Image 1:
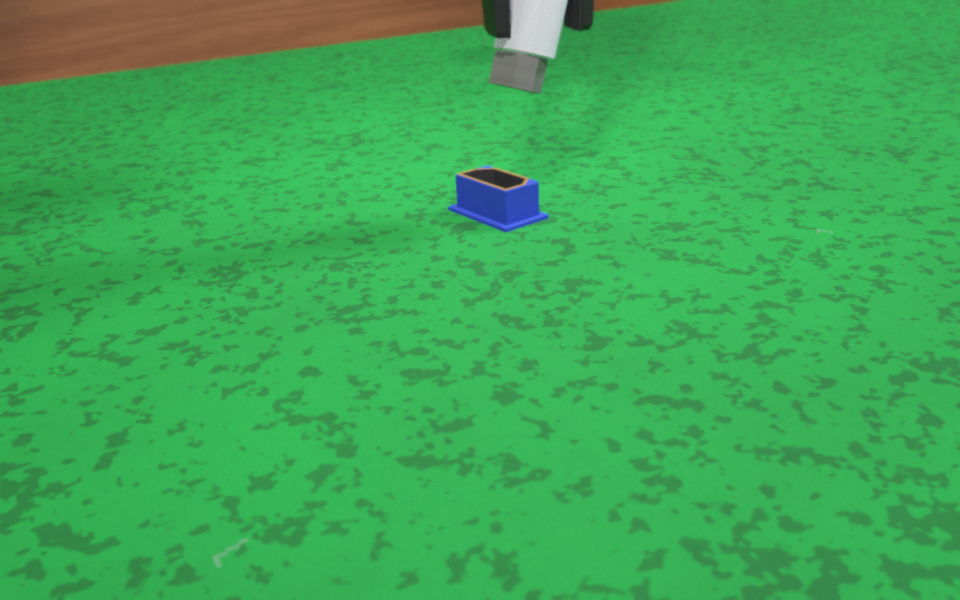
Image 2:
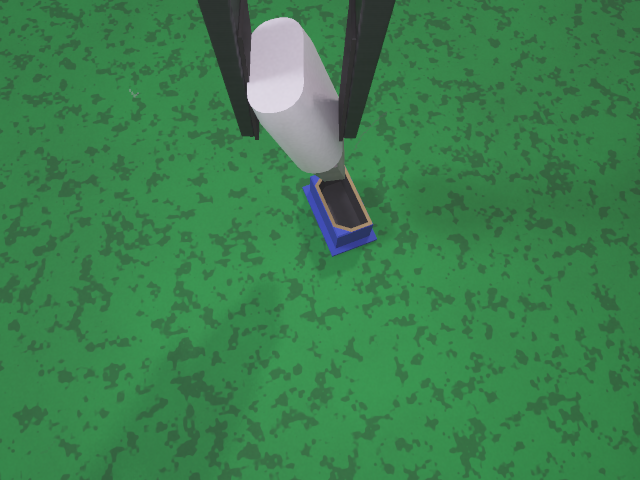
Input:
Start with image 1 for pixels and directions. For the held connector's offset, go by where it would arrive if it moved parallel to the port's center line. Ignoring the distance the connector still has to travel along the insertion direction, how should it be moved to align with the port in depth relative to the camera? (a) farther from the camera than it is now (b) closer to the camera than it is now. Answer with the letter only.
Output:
a

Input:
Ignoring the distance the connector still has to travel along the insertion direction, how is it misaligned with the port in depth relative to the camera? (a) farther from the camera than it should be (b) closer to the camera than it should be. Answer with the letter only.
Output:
b

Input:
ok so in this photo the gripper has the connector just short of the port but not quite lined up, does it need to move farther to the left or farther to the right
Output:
farther to the left

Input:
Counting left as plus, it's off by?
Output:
-6.5 mm

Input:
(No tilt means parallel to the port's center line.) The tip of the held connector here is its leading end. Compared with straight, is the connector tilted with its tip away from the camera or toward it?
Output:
It's tilted with its tip toward the camera.

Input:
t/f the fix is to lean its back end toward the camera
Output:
true

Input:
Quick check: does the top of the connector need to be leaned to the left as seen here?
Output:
Yes.
